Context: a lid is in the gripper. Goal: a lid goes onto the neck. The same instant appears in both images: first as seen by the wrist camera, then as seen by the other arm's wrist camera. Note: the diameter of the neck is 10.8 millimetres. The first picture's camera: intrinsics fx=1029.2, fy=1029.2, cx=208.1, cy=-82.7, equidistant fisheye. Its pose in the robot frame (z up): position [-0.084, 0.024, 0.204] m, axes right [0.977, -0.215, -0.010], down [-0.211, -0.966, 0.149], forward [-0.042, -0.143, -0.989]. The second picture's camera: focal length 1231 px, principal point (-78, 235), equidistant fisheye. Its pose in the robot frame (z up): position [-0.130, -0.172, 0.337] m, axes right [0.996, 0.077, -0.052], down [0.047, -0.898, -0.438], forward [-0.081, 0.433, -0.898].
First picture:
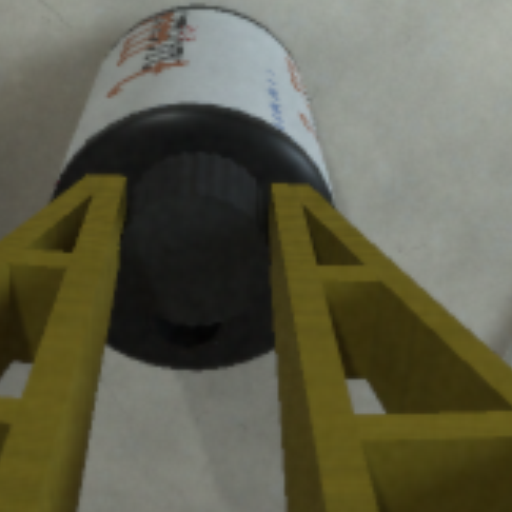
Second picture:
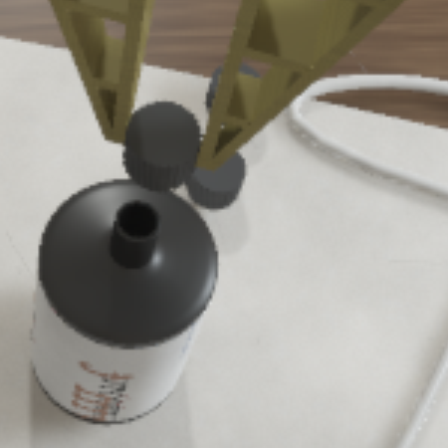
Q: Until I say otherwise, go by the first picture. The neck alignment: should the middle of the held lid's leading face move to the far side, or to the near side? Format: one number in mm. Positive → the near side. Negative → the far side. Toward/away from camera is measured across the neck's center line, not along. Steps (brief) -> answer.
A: The first picture: leading end at (197, 215), neck at (187, 319)
The second picture: leading end at (159, 159), neck at (138, 220)
Let g be the gap along the axis, d the offset away from the first picture's camera, and s the offset to the right in the first picture
s ≈ 0.6 mm
In the first picture it looks -13.0 mm out along the axis: 0.51 g + 0.86 d = -13.0
In the second picture it looks 15.1 mm out along the axis: 0.46 g - 0.89 d - 0.06 s = 15.1
Solving: g = 1.7 mm, d = -16.1 mm
So: -16.1
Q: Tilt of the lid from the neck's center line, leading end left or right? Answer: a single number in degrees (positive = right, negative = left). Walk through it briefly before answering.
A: Leading end at (197, 215)
10 mm back along its center line: (194, 253)
If it were straight, that would be at (196, 252)
The difference has a component of 1.4 px left
At about 8.73 px/mm, that's 1.4 / 8.73 = 0.2 mm
Its back end leans asin(0.2 / 10) = 1° that way, so its leading end points right
So: 1
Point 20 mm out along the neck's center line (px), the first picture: (182, 406)
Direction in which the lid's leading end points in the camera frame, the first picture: [0.03, -0.16, 0.99]
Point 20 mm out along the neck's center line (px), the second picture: (147, 179)
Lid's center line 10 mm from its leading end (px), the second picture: (163, 138)
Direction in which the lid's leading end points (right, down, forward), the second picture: [0.07, 0.43, 0.90]
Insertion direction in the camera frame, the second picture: [0.05, 0.44, 0.90]
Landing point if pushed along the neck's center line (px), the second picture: (158, 163)
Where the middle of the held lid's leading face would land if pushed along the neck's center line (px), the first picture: (198, 209)
